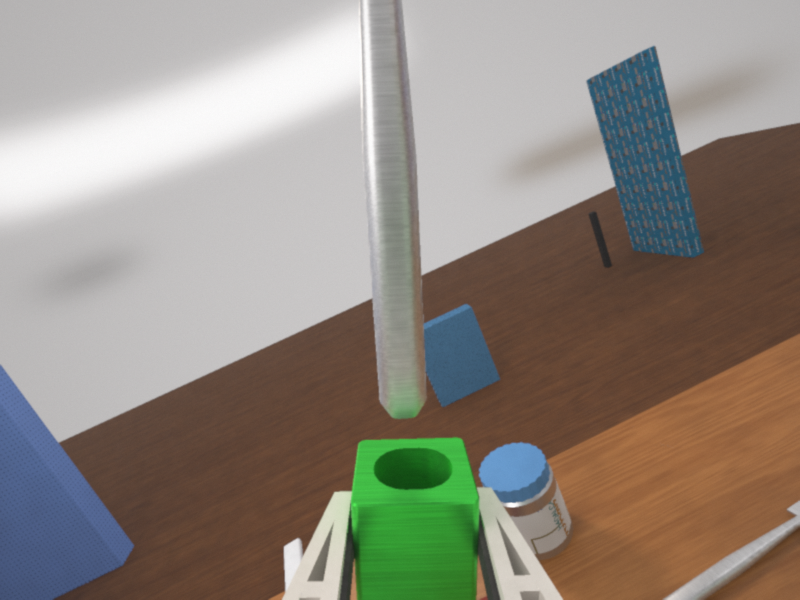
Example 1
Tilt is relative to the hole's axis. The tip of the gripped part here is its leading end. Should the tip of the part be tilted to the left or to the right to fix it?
The tip should be tilted to the left.
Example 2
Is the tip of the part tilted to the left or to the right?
The tip is tilted to the right.
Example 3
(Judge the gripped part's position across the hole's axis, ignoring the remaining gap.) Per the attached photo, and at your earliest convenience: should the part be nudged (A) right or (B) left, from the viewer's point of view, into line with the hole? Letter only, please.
A
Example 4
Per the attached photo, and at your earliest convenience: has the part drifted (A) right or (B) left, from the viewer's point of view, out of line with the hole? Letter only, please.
B
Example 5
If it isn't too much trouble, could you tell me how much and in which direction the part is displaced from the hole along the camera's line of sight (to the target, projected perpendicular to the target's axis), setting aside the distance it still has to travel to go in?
5 mm away from the camera
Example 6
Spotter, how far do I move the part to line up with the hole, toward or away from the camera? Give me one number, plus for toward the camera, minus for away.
+5 mm
